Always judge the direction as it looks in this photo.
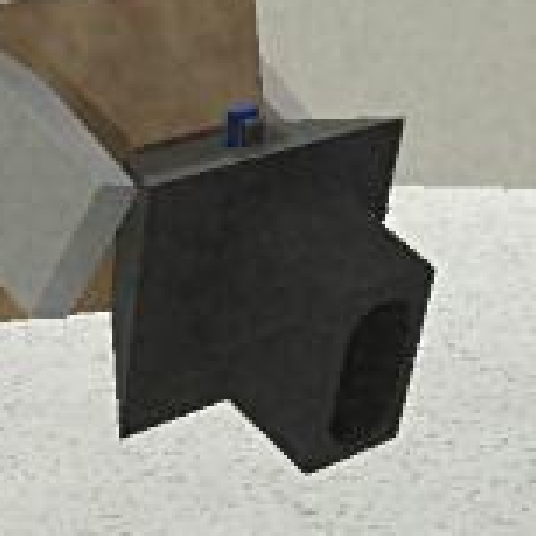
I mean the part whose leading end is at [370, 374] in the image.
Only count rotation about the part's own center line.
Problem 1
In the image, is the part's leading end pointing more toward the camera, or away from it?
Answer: toward
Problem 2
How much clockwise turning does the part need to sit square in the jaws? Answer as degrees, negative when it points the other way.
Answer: 19.7
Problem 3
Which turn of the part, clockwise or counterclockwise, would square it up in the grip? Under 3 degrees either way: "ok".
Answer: clockwise
